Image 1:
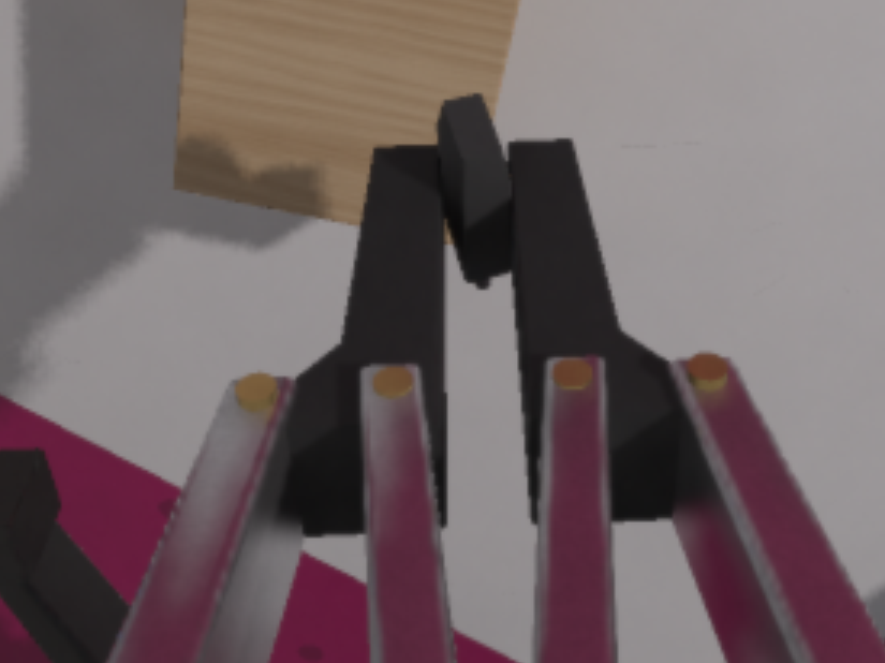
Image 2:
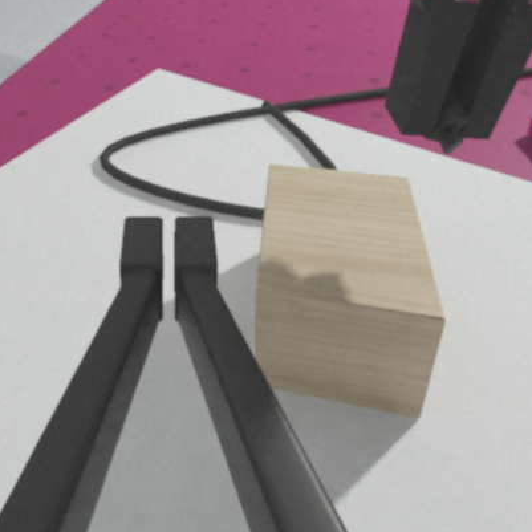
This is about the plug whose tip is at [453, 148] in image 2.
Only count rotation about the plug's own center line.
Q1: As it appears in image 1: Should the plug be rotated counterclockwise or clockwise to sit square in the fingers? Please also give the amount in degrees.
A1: 14° clockwise
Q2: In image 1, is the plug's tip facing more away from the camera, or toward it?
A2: away
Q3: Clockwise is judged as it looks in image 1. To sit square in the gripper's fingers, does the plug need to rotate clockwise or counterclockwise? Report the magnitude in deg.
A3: 14° clockwise
